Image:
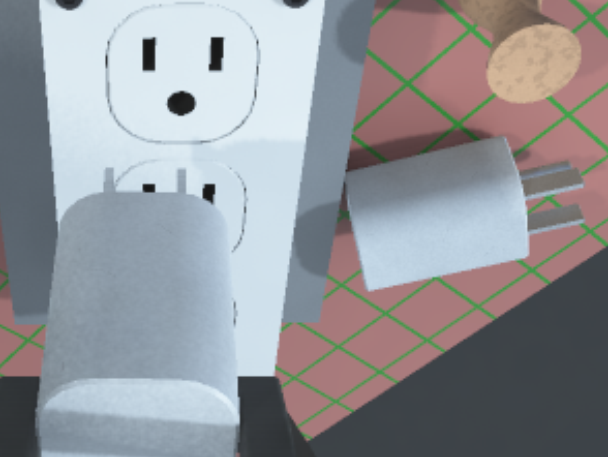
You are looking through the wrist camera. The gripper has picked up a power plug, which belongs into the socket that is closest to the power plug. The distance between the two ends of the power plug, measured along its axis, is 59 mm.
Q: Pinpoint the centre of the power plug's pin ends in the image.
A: (145, 204)
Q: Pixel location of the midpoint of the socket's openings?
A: (182, 77)
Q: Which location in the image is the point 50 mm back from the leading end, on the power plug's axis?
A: (138, 406)
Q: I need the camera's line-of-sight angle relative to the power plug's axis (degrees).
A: 37°
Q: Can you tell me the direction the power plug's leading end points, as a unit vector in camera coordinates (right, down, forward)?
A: [0.02, -0.71, 0.70]
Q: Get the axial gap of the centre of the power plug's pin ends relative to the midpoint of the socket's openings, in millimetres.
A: 27.0 mm
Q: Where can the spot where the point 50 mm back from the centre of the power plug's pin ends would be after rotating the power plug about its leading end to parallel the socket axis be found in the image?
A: (147, 422)
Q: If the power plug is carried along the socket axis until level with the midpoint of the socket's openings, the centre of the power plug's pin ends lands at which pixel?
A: (144, 114)
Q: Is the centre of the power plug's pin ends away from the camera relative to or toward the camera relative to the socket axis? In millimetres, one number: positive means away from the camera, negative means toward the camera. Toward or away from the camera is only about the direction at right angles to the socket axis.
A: 8.2
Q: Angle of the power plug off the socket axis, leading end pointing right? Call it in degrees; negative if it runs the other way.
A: 1
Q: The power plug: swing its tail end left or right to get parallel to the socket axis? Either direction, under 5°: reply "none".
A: none
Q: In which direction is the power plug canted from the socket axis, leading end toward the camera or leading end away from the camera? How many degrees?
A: away, 4°
